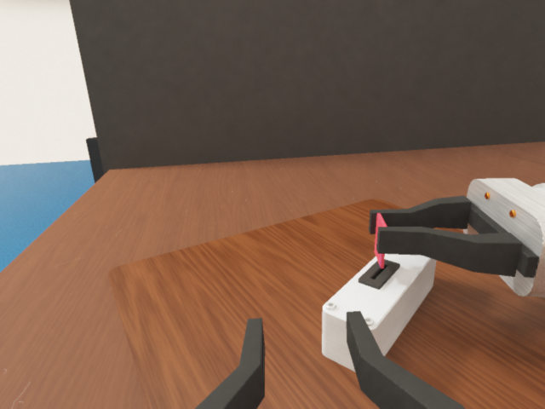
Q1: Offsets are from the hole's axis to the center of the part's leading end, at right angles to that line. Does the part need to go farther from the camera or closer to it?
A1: Closer to the camera, by 3.1 mm.
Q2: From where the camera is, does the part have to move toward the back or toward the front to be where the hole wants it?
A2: front
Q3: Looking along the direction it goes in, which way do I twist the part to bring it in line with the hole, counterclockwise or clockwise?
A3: Twist it 35° clockwise.
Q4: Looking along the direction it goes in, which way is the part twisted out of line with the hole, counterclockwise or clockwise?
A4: It's twisted 35° counterclockwise out of line.
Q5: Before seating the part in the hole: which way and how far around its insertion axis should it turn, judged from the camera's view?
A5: clockwise 35°
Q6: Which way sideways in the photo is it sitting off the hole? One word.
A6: left
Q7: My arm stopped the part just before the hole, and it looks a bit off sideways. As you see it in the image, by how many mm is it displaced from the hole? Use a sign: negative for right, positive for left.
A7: +1.3 mm
